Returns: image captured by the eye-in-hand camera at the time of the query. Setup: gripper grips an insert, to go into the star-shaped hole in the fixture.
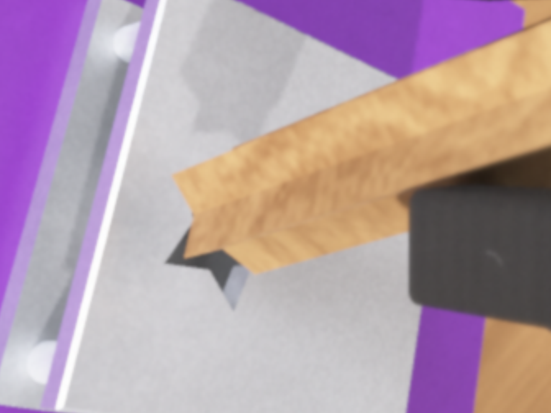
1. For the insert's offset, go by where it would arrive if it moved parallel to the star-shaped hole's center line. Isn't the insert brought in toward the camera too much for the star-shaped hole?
Yes
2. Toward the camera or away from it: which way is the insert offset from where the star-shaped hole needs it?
Toward
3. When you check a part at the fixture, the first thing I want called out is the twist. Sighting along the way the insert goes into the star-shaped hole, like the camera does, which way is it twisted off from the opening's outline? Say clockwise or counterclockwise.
counterclockwise
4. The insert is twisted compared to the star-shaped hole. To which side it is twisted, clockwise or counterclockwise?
Counterclockwise
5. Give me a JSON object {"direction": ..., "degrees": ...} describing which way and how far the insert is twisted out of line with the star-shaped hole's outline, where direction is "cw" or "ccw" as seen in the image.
{"direction": "ccw", "degrees": 20}
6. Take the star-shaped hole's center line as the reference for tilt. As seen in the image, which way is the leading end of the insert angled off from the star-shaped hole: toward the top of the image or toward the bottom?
bottom
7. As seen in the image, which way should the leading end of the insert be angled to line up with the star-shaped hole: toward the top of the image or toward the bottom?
top
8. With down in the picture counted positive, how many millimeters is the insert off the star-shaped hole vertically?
-2.5 mm
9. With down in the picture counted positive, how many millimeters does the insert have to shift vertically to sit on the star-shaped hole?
2.5 mm
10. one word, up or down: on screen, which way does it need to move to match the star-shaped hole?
down
